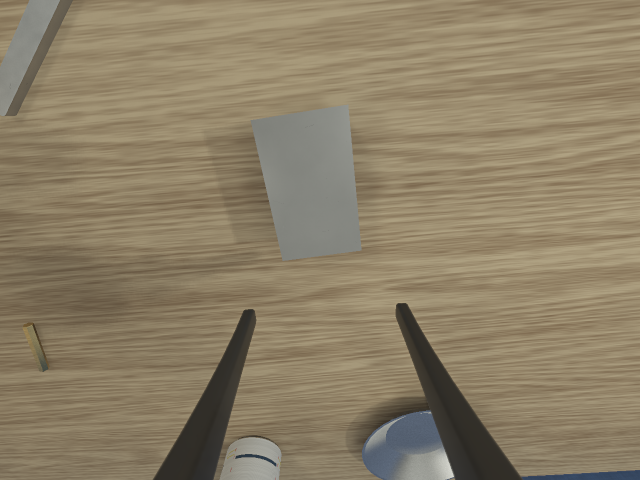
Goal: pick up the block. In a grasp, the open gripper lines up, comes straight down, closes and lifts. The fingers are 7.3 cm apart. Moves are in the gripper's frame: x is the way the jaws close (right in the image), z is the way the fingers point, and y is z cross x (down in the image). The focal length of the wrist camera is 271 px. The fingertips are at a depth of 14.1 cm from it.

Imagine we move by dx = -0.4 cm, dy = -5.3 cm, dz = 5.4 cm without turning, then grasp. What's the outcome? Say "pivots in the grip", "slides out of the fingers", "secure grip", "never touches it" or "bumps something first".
never touches it

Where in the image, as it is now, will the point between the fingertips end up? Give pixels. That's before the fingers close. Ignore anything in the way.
(314, 187)

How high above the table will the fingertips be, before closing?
6.0 cm
